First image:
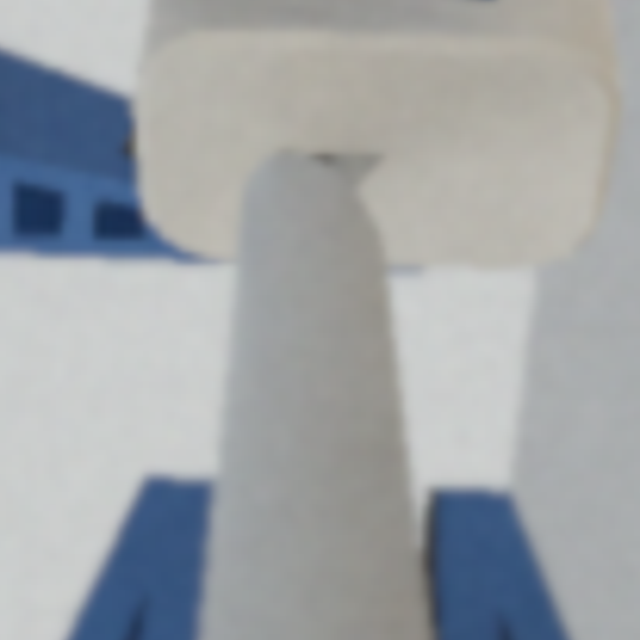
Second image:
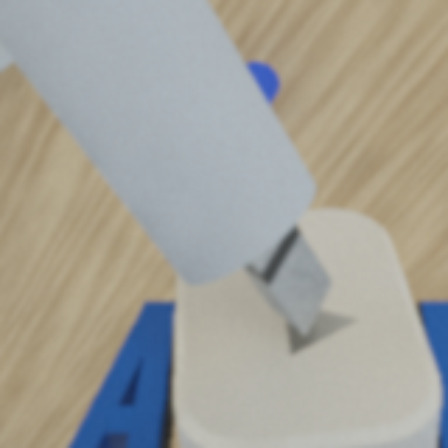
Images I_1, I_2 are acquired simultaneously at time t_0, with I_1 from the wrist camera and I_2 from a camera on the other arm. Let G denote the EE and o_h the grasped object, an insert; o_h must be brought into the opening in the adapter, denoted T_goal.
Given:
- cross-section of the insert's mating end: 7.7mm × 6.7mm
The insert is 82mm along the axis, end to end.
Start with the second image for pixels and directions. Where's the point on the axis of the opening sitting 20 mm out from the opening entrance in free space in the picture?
(306, 170)
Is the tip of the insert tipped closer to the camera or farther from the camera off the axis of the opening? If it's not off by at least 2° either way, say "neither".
neither
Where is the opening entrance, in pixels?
(310, 324)
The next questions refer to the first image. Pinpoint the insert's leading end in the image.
(313, 194)
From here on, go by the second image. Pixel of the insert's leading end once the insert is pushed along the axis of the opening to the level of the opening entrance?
(304, 333)
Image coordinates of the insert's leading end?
(303, 310)
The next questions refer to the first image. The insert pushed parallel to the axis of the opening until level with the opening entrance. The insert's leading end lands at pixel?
(315, 168)
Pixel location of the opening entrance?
(330, 176)
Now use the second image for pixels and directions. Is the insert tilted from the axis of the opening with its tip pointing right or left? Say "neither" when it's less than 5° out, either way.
Right
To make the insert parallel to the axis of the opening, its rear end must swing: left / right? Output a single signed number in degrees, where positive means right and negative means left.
25.4
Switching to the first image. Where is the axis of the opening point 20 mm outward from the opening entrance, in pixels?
(323, 350)
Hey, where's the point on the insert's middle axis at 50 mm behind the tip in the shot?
(318, 472)
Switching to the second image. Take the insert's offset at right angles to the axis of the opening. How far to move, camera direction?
1 mm away from the camera.
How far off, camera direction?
1 mm too close to the camera.
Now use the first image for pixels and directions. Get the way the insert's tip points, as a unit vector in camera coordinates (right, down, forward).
[0.03, -0.39, 0.92]
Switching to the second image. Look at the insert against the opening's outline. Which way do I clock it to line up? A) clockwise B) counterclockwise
A
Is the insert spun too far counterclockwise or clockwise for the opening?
Counterclockwise
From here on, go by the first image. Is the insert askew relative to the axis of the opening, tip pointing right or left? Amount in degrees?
Left, 1.4°
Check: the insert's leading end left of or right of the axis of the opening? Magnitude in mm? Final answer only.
Left, 1 mm
